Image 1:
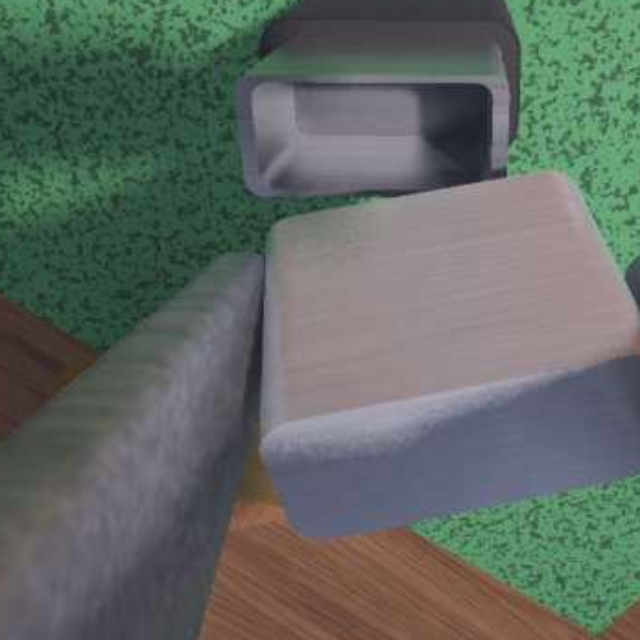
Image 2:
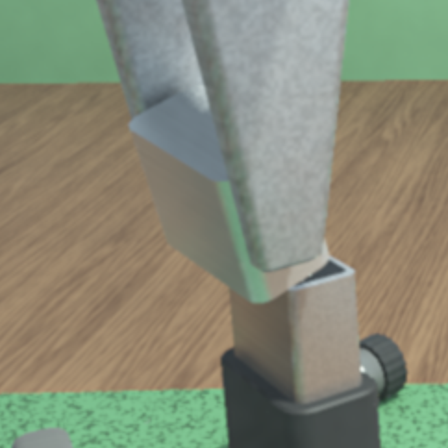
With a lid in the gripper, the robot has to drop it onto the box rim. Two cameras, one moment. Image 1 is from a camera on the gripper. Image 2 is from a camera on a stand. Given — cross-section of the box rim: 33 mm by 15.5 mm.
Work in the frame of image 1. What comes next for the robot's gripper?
Swing the lid's tail end 12.9° left and 12.6° closer to the camera, pivoting on its leading end. Roll it 7.0° clockwise, as seen from its tail end. Move the lid 9 mm left and 10 mm closer to the camera. Then slide it straight on.
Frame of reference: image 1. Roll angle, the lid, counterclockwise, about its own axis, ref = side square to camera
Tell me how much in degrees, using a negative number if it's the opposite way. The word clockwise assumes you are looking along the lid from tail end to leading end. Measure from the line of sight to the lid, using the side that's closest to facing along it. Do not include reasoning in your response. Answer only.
-2.6
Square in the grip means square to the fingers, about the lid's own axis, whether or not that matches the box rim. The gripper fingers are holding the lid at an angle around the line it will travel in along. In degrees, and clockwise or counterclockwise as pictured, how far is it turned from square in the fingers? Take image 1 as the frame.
5.9 degrees, counterclockwise
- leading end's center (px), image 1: (429, 254)
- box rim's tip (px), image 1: (373, 137)
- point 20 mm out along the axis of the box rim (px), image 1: (352, 197)
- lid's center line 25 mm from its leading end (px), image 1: (466, 421)
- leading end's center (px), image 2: (246, 248)
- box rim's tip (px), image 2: (288, 259)
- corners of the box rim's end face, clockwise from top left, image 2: (221, 246), (286, 230), (358, 272), (290, 291)
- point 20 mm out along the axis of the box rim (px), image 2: (280, 168)
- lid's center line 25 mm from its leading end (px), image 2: (215, 145)
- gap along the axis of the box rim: 8 mm
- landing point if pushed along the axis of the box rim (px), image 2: (249, 283)
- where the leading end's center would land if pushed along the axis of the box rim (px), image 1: (432, 229)
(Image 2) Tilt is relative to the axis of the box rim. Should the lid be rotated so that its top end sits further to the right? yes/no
yes
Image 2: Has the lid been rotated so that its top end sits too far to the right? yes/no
no
